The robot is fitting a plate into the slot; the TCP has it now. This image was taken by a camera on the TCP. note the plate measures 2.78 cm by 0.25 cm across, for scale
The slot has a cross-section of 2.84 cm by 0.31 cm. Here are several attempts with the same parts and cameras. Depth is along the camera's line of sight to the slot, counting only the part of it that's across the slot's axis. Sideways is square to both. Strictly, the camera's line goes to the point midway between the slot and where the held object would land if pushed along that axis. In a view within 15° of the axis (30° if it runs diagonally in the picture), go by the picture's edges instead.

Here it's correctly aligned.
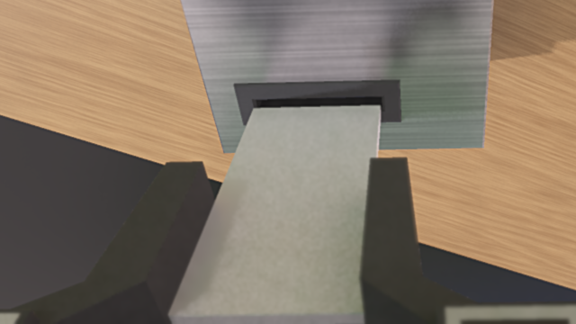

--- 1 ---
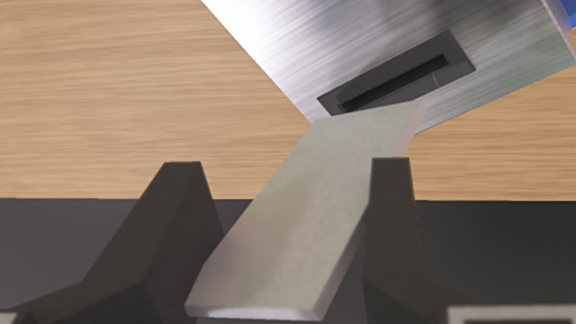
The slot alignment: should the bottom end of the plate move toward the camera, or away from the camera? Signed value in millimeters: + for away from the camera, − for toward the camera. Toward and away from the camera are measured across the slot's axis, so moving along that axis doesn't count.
-4.0
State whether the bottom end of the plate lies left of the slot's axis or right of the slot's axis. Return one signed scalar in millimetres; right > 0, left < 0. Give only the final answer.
-3.1
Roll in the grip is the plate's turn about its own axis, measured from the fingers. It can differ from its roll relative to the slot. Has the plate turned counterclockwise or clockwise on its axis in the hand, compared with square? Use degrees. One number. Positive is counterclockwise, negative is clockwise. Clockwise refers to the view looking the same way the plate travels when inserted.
22
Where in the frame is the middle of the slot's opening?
[392, 86]

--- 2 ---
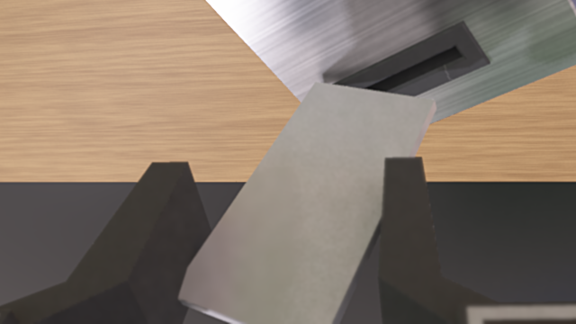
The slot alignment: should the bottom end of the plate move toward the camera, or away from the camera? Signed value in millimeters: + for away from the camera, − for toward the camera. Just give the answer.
-2.4
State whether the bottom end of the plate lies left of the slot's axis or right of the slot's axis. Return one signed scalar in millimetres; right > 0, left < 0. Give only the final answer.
-4.9
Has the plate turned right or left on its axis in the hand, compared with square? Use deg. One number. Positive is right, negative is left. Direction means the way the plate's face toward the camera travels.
-9
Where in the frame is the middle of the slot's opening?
[401, 79]

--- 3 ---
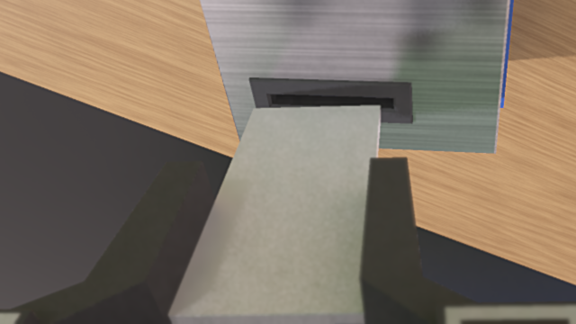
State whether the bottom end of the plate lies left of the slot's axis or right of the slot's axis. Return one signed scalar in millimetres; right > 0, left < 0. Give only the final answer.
-2.2
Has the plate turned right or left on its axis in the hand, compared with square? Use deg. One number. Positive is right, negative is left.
0
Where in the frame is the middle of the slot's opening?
[331, 102]
